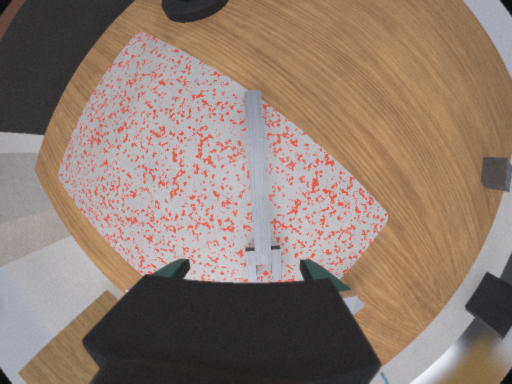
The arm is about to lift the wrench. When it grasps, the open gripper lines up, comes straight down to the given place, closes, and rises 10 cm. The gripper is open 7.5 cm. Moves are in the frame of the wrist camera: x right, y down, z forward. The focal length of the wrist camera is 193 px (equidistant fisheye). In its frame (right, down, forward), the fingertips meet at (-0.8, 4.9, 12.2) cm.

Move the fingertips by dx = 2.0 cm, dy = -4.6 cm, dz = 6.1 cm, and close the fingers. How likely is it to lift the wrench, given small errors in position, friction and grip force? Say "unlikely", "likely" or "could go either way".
likely

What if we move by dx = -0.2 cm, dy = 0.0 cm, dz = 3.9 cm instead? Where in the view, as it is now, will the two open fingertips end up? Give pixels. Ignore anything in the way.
(202, 248) and (288, 248)

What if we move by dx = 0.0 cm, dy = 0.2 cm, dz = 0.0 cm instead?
(190, 266) and (299, 267)

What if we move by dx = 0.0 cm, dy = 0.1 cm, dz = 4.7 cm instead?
(206, 246) and (288, 246)

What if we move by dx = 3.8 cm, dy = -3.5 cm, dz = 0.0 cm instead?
(244, 215) and (353, 211)

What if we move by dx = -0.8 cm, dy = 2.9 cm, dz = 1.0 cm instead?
(188, 291) and (284, 294)

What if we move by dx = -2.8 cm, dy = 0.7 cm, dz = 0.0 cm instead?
(156, 268) and (257, 274)

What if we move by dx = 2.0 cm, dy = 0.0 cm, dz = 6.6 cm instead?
(230, 241) and (304, 239)

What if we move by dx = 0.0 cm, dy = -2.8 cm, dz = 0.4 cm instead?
(189, 222) and (299, 222)
